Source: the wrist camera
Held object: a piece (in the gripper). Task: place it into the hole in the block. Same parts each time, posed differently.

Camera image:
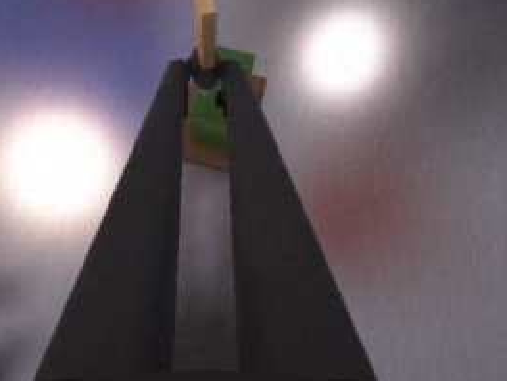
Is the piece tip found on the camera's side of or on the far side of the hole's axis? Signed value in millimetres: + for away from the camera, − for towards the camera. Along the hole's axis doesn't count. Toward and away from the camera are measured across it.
0.6
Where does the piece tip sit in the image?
x=205, y=88
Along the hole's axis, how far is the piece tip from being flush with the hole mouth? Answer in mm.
8.4 mm

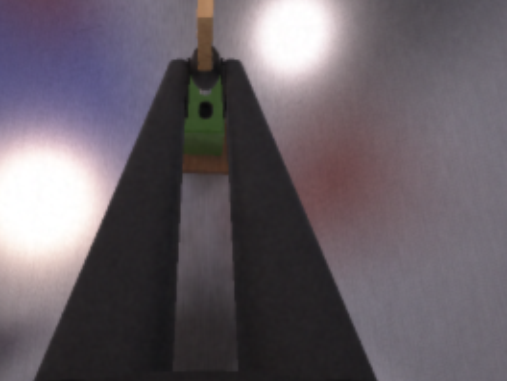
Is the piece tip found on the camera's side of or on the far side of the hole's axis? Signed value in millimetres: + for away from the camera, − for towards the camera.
0.1
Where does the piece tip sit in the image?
x=205, y=87
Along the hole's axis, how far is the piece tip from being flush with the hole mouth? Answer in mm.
24.8 mm

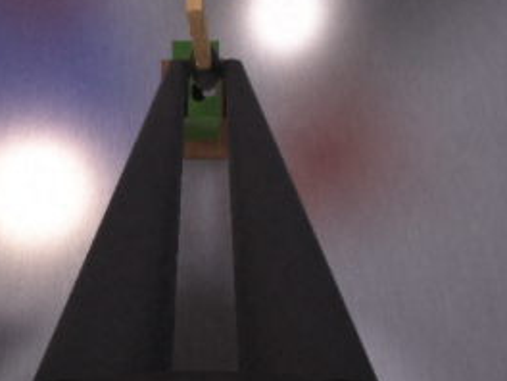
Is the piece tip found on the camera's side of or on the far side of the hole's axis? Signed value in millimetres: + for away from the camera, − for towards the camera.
-2.2
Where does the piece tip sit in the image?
x=208, y=89
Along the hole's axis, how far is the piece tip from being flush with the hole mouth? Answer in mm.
8.3 mm

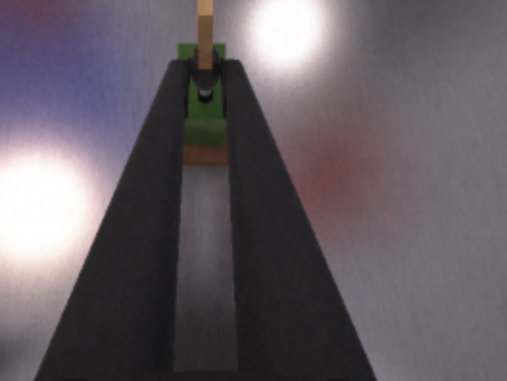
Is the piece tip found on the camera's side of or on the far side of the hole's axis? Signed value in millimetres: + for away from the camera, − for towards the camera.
0.0
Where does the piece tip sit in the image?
x=205, y=87
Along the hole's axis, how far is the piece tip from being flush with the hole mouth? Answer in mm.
6.0 mm
